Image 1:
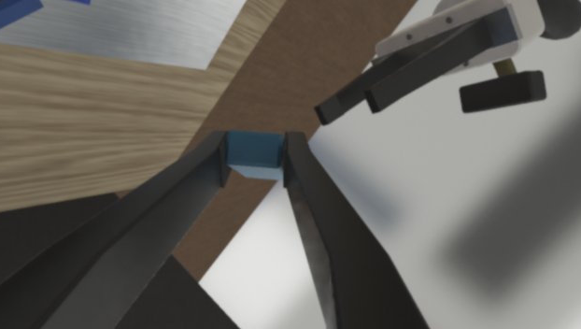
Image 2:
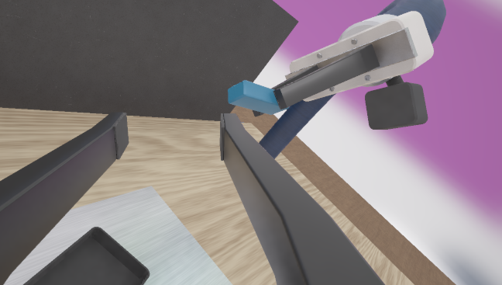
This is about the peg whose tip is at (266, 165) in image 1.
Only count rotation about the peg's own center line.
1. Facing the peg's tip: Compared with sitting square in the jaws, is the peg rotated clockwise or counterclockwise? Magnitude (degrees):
4 degrees counterclockwise

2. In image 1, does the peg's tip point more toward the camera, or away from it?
Away
